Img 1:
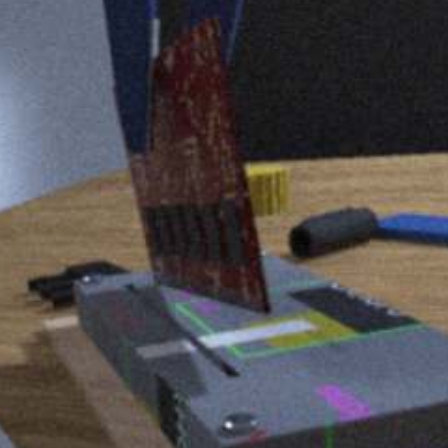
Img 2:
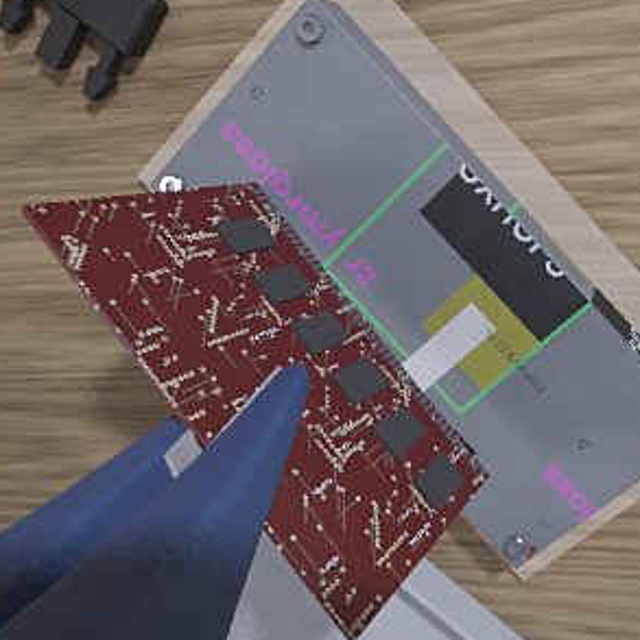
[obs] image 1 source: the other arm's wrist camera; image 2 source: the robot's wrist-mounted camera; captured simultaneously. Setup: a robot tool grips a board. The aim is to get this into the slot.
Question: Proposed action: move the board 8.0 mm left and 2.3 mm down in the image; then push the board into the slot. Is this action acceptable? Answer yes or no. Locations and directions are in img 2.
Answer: No. Tilt the board's back end 9° right and 2° down in the image, pivoting on its leading end. Then make that move, and slide it straight in.
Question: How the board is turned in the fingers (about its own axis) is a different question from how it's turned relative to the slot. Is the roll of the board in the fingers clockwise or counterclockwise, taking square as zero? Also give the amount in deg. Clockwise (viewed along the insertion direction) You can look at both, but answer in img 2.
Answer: 27° counterclockwise
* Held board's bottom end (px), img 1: [201, 295]
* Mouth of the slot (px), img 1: [171, 322]
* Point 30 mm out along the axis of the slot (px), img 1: [161, 204]
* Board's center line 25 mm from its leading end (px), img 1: [181, 196]
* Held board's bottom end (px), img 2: [369, 327]
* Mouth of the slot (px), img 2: [350, 326]
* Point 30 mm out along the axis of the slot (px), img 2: [291, 370]
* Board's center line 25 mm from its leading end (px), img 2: [304, 359]
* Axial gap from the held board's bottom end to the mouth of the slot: 6.7 mm
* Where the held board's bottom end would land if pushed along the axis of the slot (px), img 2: [379, 319]
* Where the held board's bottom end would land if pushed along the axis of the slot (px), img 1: [203, 321]
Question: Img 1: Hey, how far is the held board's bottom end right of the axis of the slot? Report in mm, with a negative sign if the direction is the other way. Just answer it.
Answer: 8.2
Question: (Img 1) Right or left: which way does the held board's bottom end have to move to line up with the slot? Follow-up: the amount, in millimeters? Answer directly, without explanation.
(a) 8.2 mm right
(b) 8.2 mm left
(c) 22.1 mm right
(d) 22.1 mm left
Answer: b
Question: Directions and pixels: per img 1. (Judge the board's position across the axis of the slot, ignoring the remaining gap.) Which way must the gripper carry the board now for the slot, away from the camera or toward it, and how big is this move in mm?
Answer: Away from the camera, 1.5 mm.
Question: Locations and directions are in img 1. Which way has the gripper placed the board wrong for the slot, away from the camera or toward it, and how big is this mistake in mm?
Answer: Toward the camera, 1.5 mm.
